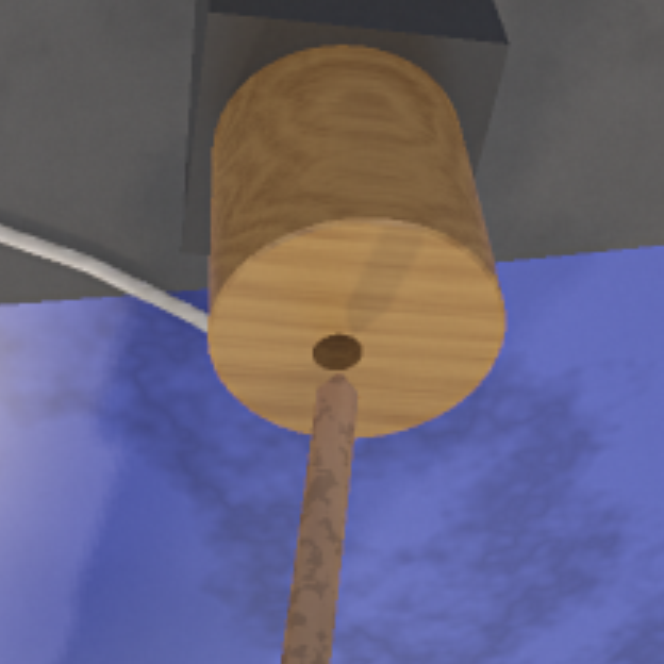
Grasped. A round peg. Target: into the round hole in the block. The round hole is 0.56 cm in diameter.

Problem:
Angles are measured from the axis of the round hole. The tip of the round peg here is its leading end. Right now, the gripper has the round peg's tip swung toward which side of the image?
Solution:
Right
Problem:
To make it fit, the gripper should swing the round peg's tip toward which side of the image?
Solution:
Left
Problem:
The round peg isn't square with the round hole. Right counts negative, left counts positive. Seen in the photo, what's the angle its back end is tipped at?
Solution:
8.1°
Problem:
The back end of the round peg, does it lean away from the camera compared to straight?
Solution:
Yes
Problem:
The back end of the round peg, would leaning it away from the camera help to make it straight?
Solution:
No
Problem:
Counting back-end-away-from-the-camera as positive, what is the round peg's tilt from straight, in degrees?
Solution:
1.6 degrees
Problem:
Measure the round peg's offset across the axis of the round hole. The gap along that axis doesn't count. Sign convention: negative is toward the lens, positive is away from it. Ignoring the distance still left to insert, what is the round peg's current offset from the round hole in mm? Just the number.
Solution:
1
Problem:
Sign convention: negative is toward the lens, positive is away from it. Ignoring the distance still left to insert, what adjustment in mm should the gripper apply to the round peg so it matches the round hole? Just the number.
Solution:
-1
